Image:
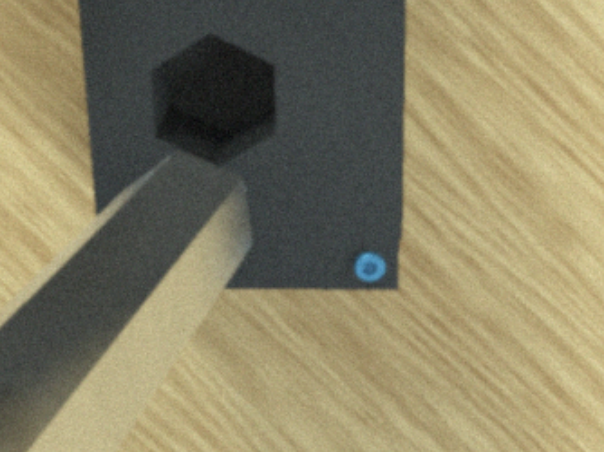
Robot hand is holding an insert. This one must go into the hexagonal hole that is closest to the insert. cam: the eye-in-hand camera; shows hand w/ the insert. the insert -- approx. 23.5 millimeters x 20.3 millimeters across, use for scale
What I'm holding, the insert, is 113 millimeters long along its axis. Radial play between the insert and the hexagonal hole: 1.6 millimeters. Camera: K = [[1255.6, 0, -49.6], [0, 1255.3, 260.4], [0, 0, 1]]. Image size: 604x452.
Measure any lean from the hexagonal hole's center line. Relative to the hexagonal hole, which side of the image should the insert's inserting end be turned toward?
Left
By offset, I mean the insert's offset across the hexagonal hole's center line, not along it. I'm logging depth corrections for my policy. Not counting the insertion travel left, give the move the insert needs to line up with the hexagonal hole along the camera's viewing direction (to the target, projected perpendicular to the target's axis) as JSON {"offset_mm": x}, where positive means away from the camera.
{"offset_mm": -9}
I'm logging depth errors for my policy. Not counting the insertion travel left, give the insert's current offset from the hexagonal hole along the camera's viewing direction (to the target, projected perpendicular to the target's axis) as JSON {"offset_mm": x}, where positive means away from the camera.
{"offset_mm": 9}
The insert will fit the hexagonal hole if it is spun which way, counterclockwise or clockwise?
clockwise
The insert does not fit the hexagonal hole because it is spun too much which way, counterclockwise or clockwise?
counterclockwise
